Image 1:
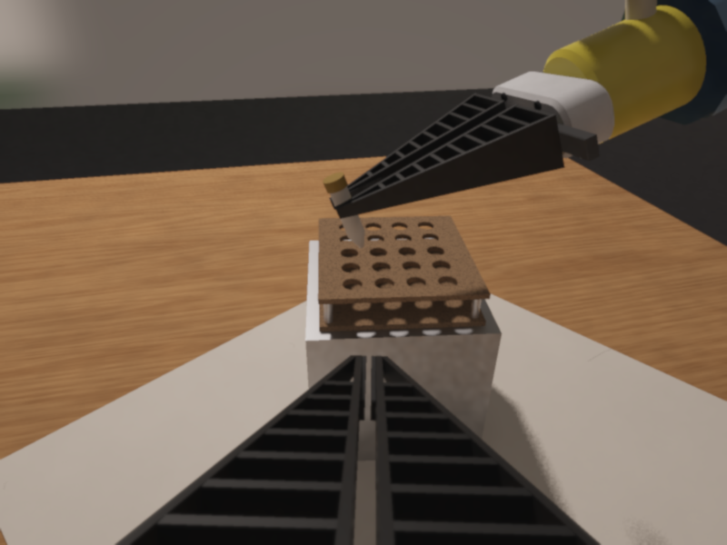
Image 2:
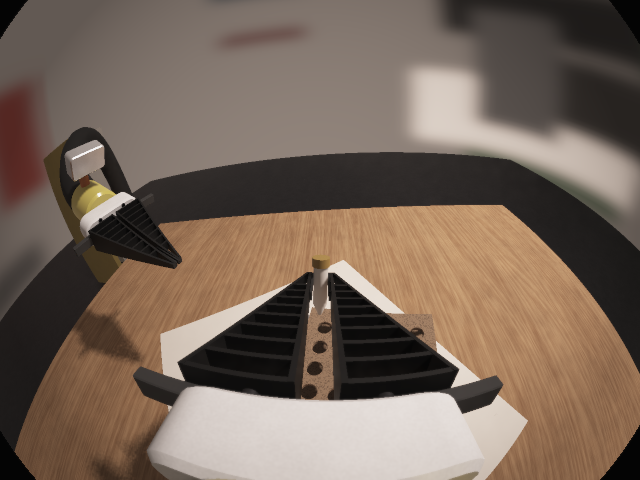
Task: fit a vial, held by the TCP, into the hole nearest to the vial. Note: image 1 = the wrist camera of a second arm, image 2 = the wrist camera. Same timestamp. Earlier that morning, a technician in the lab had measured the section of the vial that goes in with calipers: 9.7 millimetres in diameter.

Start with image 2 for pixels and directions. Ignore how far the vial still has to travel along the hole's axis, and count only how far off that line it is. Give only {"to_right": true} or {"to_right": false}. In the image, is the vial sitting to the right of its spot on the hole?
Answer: {"to_right": false}

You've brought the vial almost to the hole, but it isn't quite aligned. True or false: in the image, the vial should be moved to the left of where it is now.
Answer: False

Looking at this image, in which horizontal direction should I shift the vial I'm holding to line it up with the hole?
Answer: To the right.

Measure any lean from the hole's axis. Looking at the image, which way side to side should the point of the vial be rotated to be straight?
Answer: Right

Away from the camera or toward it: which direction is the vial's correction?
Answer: Away from the camera.

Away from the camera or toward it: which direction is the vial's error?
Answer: Toward the camera.

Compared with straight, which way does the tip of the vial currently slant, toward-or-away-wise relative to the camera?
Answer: Toward the camera

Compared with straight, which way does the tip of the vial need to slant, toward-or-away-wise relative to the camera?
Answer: Away from the camera
